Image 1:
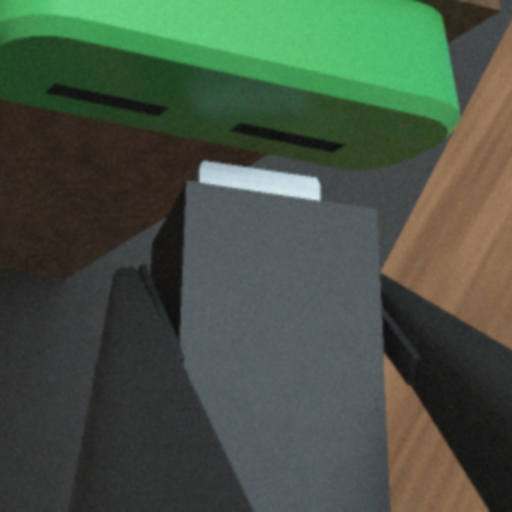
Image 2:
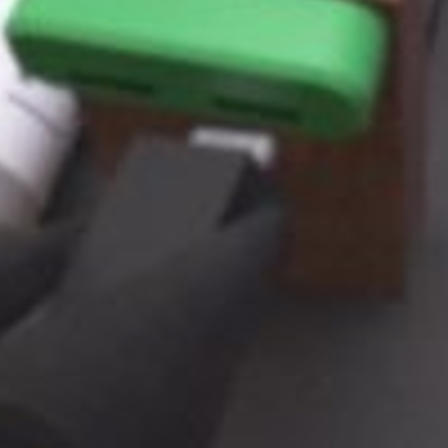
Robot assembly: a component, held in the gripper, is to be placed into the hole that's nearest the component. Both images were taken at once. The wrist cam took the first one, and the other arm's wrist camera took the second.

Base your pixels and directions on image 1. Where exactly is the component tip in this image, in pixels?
(257, 172)

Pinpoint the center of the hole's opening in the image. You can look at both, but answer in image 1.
(287, 138)

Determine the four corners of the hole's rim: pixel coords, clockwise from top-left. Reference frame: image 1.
(228, 131), (240, 122), (346, 144), (332, 152)

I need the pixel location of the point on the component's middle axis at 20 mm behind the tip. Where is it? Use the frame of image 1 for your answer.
(255, 313)

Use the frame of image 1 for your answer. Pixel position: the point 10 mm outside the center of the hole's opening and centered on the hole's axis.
(295, 206)

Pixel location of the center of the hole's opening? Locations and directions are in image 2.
(255, 109)

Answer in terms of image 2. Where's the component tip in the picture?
(235, 137)

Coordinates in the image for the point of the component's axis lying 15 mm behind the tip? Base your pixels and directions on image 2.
(202, 210)

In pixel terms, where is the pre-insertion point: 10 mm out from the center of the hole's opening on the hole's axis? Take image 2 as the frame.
(239, 158)

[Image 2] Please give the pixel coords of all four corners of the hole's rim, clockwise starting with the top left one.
(210, 96), (299, 112), (300, 121), (212, 105)

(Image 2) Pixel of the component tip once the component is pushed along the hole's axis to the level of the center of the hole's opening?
(242, 116)

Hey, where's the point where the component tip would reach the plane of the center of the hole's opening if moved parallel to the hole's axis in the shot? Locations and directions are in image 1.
(254, 143)

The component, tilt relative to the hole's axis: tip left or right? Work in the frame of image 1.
Right

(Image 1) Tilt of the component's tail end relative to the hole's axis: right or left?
Left

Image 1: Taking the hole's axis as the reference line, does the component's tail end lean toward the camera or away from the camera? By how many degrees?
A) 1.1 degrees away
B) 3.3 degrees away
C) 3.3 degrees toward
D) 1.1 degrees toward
C

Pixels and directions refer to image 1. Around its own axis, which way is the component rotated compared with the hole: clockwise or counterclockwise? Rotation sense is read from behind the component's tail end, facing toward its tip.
Counterclockwise

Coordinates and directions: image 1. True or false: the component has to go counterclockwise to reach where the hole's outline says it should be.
False.

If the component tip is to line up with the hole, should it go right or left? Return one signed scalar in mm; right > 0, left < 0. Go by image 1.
4

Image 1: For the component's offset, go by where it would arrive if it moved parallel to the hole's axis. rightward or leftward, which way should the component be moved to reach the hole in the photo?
rightward

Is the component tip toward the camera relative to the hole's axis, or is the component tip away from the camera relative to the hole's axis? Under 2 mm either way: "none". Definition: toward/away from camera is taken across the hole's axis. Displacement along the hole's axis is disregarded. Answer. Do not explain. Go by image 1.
none

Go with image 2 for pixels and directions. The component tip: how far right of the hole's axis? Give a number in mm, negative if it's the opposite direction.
-2

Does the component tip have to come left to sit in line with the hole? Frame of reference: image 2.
No
